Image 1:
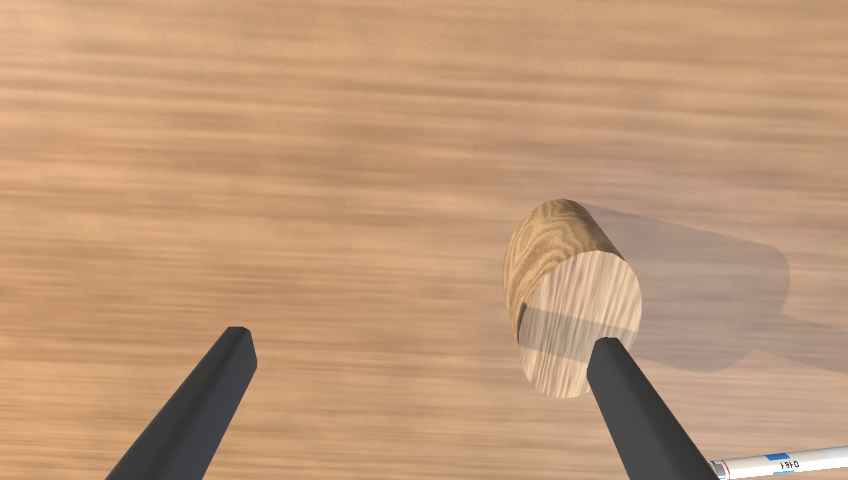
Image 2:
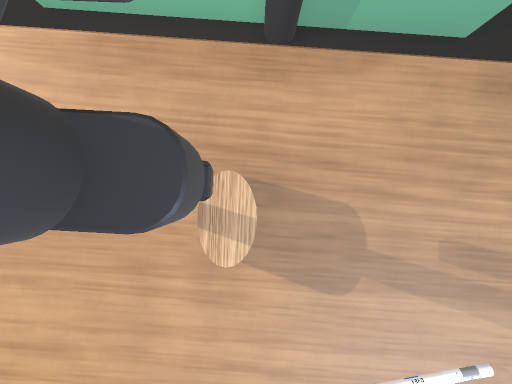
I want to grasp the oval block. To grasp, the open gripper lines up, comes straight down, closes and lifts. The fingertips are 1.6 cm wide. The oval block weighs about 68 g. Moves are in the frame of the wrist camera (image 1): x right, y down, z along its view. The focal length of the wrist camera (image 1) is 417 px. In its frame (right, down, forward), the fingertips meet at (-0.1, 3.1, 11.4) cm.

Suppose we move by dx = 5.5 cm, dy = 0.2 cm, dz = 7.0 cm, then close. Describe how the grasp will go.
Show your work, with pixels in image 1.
Open fingertips: (442, 310) and (651, 316)
Their height above the table: 2.1 cm
Way in: clear.
The fingers overlap it by 2.3 cm from their tips.
Width at the pads: 4.4 cm
Once gripped, the pads press on it about 5° from head-on.
Weight: about 68 g
Center of mass: (562, 297), 1.0 cm horizontally from the middle of where it's gripped
The pads can hold that.
Answer: It's held firmly, and lifts cleanly.

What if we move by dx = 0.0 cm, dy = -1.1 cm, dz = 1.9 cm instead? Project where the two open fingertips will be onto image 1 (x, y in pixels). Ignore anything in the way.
(278, 297) and (566, 305)

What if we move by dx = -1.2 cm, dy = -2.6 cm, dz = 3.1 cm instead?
(257, 250) and (521, 258)

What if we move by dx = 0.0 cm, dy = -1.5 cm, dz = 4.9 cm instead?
(305, 275) and (540, 282)

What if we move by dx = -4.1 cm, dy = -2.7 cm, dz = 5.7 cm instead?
(211, 245) and (435, 251)
